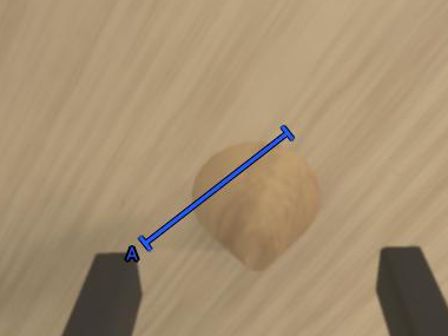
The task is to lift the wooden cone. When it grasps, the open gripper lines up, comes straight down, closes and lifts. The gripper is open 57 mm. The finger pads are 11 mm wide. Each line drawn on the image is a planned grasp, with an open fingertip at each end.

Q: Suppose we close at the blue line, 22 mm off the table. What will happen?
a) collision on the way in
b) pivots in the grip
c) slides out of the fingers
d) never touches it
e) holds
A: d
